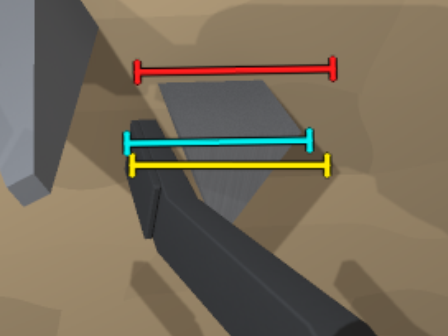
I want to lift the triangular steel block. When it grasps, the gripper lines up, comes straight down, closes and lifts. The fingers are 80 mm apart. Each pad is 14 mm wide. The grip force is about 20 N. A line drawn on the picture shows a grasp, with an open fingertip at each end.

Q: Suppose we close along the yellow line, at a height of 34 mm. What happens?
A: It's held firmly, and lifts cleanly.
